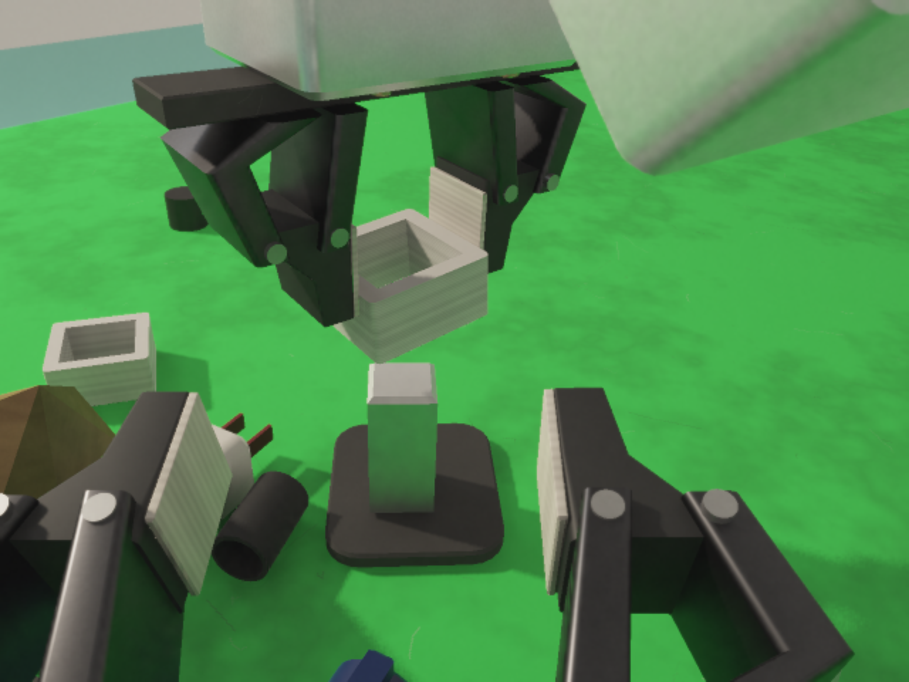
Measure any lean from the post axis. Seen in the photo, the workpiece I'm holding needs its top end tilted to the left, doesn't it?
No
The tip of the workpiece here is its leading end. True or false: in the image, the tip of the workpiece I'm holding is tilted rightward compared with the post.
True
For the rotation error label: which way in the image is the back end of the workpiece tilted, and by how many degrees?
Left, 5°
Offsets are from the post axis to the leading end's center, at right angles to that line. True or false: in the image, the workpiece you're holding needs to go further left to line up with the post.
False
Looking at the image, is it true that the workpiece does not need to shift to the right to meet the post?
No
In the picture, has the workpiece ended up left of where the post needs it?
Yes
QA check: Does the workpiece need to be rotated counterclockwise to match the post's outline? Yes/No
No
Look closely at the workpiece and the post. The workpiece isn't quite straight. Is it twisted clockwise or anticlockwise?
anticlockwise
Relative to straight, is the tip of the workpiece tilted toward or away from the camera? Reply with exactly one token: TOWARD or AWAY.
AWAY
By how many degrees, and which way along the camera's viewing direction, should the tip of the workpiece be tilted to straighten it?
4° toward the camera
